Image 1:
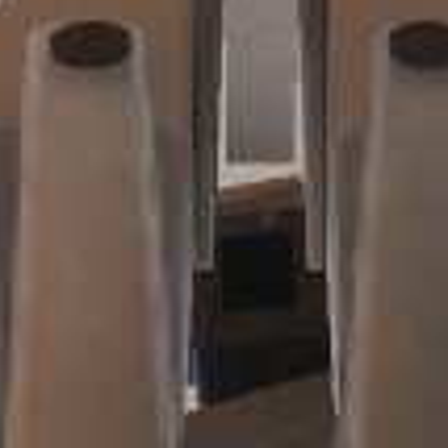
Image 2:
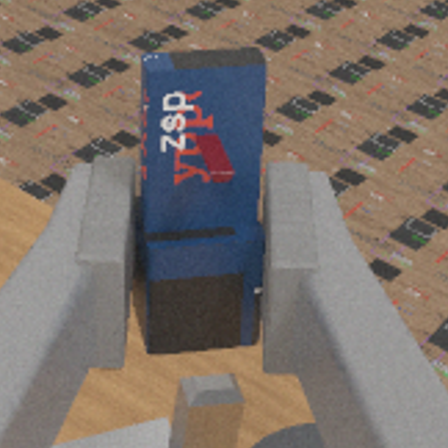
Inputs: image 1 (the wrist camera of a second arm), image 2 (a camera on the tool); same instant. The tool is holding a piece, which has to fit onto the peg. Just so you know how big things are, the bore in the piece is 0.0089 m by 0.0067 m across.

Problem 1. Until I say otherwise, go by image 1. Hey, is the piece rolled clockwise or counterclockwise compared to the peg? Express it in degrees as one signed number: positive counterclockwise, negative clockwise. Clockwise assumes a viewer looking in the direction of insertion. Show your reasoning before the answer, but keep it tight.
Across its leading end, its midline runs from [186, 279] to [328, 262]
Matched to the peg, that would run from [186, 276] to [328, 265]
So it's rolled about 3° clockwise
Answer: -3
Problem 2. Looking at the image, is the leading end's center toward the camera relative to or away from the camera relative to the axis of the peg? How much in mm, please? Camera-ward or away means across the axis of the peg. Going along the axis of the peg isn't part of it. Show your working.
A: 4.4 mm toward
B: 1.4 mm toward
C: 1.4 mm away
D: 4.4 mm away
Image 1: leading end at [257, 271], peg at [261, 139]
Image 2: leading end at [194, 323], peg at [213, 382]
Let g be the gap along the axis, d the offset away from image 1's camera, and s the offset to the right in image 1
s ≈ -0.4 mm
In image 1 it looks 11.3 mm out along the axis: 0.69 g - 0.73 d = 11.3
In image 2 it looks 7.3 mm out along the axis: 0.74 g + 0.25 d + 0.63 s = 7.3
Solving: g = 11.7 mm, d = -4.4 mm
Answer: A
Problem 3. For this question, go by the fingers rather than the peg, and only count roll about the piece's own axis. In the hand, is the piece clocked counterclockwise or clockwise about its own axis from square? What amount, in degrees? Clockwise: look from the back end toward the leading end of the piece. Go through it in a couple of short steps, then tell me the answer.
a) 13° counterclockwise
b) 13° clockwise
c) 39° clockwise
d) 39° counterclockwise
Across its leading end, its midline runs from [186, 279] to [328, 262]
Square in the fingers, that would run from [188, 291] to [325, 251]
So it's rolled about 13° counterclockwise
Answer: a
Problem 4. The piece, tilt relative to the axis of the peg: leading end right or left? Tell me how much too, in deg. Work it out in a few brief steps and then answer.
Leading end at [257, 271]
10 mm back along its center line: [268, 352]
If it were straight, that would be at [257, 345]
The difference has a component of 10.7 px right
At about 10.79 px/mm, that's 10.7 / 10.79 = 1.0 mm
Its back end leans asin(1.0 / 10) = 6° that way, so its leading end points left
Answer: Left, 6°
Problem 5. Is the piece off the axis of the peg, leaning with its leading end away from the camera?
Yes
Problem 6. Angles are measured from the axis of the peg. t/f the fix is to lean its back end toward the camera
false
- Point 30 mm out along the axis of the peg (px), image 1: [261, 364]
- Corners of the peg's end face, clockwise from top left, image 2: [193, 376], [228, 373], [234, 388], [198, 391]
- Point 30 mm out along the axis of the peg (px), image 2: [245, 212]
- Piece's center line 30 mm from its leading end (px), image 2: [201, 127]
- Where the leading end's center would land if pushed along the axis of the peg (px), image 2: [184, 386]
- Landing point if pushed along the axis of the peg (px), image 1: [257, 178]
